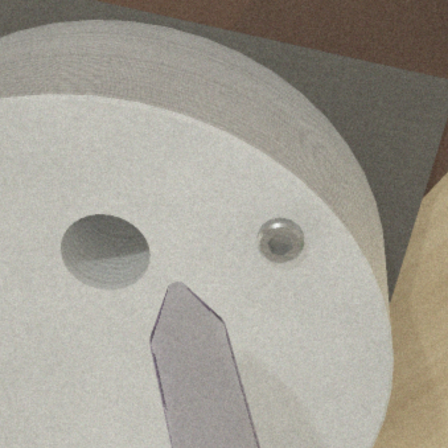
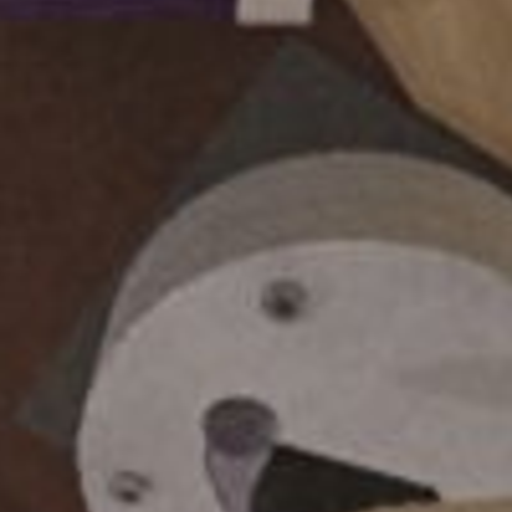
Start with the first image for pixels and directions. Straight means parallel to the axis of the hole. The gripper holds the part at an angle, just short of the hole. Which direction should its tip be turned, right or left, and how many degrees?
Right, 19 degrees
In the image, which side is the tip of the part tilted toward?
Left
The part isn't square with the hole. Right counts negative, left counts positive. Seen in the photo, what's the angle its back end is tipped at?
-19°
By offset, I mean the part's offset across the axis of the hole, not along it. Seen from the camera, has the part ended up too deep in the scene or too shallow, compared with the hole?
Too shallow
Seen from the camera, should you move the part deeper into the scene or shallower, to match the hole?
Deeper
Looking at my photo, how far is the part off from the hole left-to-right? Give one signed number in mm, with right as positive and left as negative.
+10 mm
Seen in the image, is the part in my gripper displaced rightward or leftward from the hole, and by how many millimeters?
Rightward, 10 mm
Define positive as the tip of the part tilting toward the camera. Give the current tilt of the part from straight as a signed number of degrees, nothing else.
7
